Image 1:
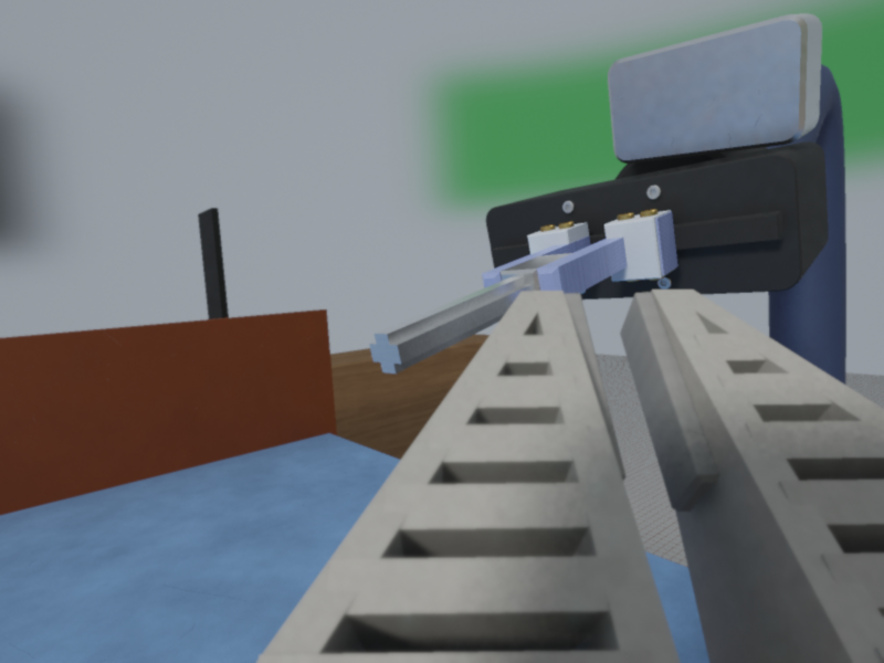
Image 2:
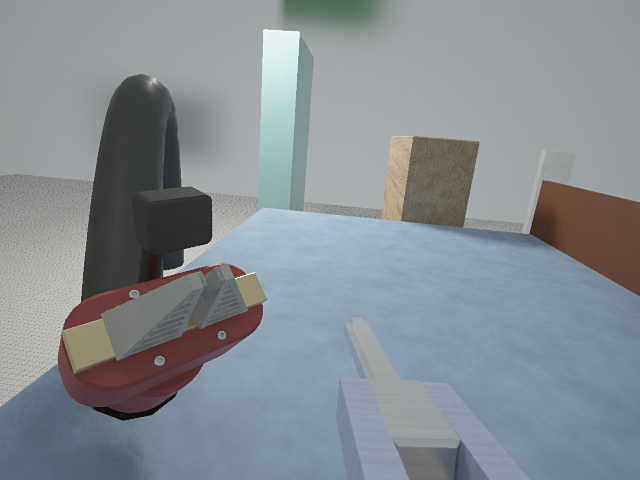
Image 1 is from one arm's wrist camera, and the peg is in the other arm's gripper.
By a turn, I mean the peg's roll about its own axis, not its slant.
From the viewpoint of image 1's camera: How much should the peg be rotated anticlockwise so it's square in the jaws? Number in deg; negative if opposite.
1
